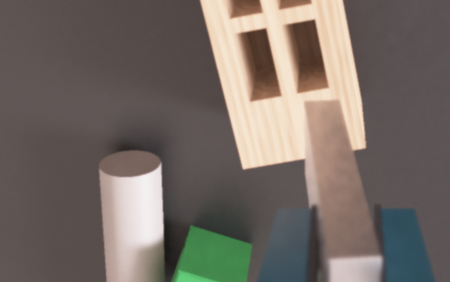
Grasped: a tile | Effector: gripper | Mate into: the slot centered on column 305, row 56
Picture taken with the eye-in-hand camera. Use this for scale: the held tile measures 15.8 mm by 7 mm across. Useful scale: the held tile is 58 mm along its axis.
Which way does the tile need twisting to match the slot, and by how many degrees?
Counterclockwise, 10°
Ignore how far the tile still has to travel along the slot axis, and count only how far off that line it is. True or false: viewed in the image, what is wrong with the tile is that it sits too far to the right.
True
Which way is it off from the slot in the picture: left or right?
Right
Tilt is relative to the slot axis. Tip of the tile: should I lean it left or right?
Right.
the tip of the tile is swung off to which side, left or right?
left
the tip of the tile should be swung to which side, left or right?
right
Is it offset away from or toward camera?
Away
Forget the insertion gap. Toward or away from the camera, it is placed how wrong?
Too far away from the camera
